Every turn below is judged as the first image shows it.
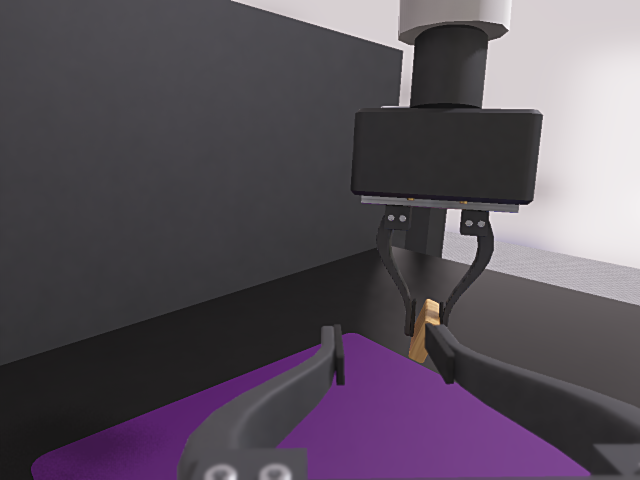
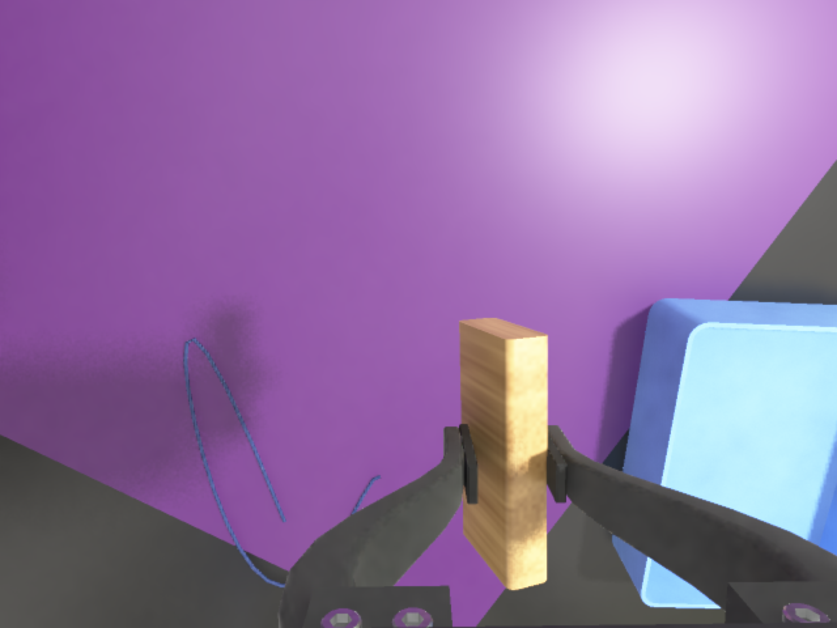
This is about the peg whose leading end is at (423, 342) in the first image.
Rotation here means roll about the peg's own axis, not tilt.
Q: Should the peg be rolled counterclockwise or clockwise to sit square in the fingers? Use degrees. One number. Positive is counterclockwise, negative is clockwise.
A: 18.8
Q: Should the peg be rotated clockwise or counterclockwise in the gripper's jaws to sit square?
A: counterclockwise
